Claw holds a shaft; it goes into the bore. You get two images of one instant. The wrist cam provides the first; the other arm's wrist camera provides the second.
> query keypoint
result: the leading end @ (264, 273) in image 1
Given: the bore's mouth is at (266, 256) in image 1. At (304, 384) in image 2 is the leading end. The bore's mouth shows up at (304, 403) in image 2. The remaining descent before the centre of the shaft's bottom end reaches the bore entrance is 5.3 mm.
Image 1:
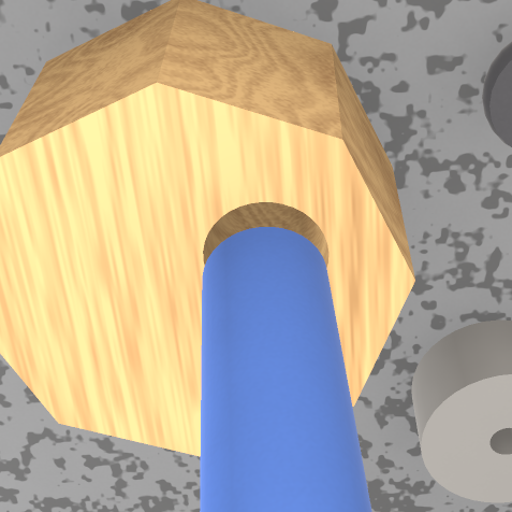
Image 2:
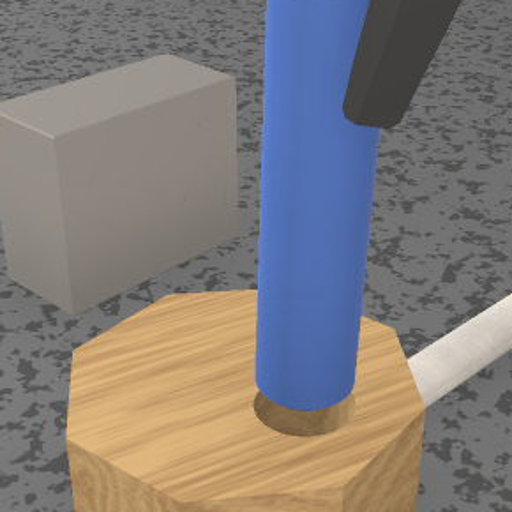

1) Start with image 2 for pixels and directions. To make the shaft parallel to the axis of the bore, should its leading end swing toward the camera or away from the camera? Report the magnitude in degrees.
Toward, 3.3°

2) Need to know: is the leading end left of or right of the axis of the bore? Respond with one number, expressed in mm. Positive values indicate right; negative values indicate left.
-0.1

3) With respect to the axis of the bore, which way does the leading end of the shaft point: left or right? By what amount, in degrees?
Left, 1.8°

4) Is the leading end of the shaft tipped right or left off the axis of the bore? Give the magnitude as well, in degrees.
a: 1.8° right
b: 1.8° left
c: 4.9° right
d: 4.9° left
b

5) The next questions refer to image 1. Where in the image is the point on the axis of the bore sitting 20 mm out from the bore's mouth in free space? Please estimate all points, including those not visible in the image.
(264, 324)

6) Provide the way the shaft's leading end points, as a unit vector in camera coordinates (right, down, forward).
[-0.09, -0.52, 0.85]

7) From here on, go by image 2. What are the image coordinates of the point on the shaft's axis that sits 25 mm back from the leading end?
(310, 289)

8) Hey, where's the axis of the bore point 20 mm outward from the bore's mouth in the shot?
(306, 328)

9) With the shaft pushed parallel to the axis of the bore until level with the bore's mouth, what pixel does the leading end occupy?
(304, 403)

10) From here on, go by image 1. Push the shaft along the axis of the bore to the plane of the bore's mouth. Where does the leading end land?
(265, 257)

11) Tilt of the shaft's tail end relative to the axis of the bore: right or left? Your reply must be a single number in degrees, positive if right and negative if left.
3.8
